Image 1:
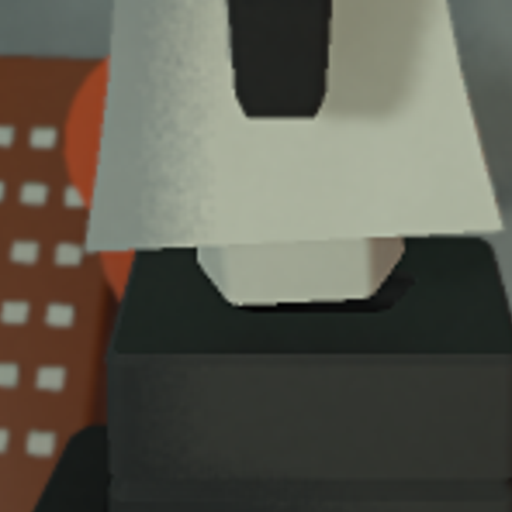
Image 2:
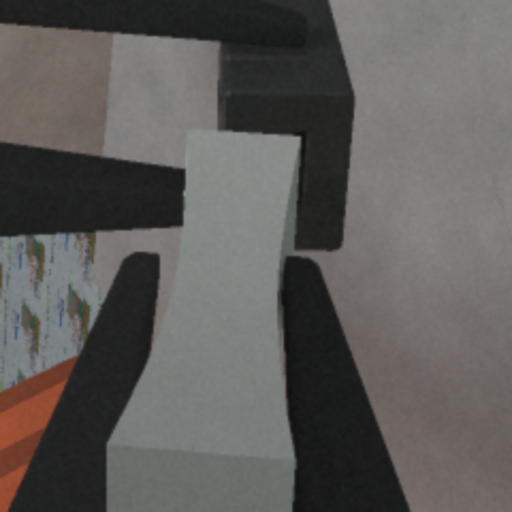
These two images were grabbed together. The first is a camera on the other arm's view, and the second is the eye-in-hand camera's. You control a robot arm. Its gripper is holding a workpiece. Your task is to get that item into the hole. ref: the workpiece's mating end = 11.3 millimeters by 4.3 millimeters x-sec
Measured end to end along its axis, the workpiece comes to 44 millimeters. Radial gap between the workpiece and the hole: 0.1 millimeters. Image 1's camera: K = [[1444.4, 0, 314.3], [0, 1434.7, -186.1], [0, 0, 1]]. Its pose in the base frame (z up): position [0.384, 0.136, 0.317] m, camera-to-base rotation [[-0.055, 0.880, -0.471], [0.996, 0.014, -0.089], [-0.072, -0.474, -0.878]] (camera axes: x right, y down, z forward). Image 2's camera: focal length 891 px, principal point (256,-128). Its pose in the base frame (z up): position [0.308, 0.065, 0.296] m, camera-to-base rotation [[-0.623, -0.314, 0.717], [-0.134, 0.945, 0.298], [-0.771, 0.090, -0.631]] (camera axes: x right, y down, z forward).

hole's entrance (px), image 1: (314,290)
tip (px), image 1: (301,280)
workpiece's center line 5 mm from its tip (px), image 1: (295,196)
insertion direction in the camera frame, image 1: [0.00, 0.99, 0.14]
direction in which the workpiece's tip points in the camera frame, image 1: [0.06, 0.97, 0.24]
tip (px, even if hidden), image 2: (243,186)
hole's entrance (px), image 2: (285,175)
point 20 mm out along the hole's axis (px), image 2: (300,307)
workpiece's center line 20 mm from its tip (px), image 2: (228,315)
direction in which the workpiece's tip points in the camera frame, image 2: [0.06, -0.25, 0.97]
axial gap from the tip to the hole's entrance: 0.31 cm
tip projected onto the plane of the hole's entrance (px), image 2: (243,169)
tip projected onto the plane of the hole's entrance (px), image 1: (301,333)
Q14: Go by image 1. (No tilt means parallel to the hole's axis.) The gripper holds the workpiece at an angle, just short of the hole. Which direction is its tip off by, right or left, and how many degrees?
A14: Right, 3 degrees
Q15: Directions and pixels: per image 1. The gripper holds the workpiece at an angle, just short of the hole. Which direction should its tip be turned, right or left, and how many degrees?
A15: Left, 3 degrees
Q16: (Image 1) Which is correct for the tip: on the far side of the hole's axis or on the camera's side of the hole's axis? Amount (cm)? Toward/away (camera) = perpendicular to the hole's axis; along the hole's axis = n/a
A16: 0.49 cm to the camera's side
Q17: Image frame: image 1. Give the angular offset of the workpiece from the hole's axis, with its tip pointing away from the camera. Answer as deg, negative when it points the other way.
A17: 6
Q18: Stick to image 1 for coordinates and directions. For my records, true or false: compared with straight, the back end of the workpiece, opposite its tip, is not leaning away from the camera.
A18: True
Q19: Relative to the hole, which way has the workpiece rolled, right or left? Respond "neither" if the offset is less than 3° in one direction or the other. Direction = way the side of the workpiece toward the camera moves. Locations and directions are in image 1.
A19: neither
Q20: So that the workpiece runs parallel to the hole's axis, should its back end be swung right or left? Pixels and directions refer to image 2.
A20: right
